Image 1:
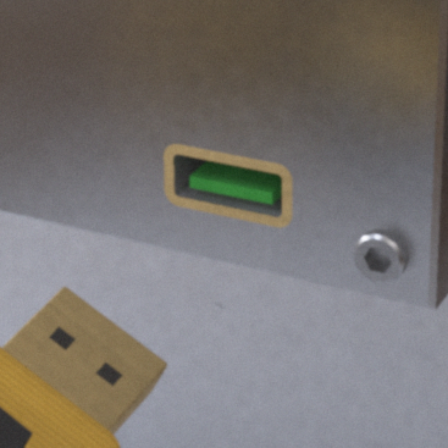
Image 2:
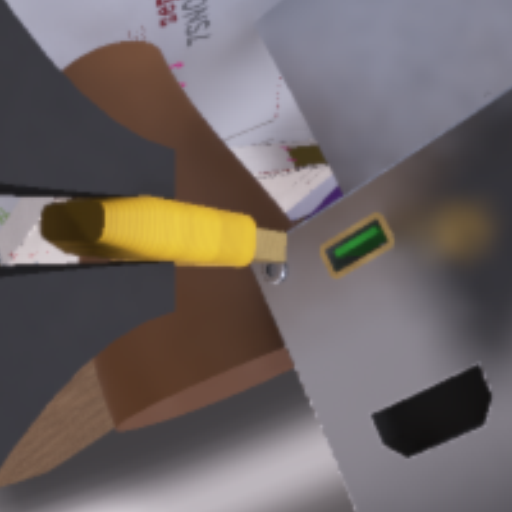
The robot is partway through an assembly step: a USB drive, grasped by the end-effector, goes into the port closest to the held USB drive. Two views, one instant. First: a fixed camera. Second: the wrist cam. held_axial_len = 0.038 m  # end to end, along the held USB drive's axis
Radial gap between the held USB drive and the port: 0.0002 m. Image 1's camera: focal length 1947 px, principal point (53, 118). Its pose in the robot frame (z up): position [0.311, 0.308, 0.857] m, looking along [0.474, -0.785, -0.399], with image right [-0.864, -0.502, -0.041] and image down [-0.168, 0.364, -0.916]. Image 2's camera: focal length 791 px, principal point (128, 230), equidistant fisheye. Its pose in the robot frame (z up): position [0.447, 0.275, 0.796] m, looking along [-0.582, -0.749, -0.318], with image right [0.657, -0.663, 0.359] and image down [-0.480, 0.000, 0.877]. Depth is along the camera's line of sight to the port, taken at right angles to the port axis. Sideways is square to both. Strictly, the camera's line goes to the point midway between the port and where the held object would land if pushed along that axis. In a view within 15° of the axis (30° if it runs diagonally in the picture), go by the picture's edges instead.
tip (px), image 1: (108, 337)
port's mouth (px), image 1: (227, 185)
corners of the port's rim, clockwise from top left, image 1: (173, 153), (282, 174), (281, 218), (174, 195)
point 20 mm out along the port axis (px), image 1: (137, 266)
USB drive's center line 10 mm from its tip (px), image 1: (52, 397)
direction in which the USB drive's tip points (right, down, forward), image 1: [0.52, -0.44, 0.73]
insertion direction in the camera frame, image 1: [0.50, -0.36, 0.78]
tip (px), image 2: (253, 247)
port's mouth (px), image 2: (356, 246)
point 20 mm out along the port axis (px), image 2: (304, 248)
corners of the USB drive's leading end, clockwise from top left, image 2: (222, 232), (287, 232), (286, 262), (221, 261)
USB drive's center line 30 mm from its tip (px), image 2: (118, 228)
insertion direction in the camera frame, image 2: [0.66, 0.00, 0.75]
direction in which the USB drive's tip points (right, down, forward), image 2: [0.68, 0.09, 0.73]
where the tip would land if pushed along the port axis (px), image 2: (341, 244)
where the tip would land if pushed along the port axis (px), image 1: (249, 204)
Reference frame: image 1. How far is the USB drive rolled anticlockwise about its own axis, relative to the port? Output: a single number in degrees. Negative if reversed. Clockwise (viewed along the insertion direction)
-29
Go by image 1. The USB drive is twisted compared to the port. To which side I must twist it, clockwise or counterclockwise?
Counterclockwise
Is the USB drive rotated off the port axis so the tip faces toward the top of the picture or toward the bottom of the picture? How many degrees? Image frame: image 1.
up, 2°
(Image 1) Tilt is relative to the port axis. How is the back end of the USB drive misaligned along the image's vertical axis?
Tilted down
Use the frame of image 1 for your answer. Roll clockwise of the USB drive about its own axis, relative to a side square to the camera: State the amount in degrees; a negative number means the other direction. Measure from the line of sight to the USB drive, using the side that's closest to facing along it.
-9
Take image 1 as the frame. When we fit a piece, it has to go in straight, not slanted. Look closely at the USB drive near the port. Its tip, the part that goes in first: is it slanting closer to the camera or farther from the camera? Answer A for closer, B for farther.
A
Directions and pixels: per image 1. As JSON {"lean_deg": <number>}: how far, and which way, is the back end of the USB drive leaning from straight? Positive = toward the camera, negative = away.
{"lean_deg": -5}
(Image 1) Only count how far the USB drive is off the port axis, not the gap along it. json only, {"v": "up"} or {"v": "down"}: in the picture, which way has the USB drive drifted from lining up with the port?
{"v": "down"}
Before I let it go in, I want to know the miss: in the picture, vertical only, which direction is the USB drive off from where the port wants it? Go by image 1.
Down
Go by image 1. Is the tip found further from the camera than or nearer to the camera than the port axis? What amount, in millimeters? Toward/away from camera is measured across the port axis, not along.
0 mm
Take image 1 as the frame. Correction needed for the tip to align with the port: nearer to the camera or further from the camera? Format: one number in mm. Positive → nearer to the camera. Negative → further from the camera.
0
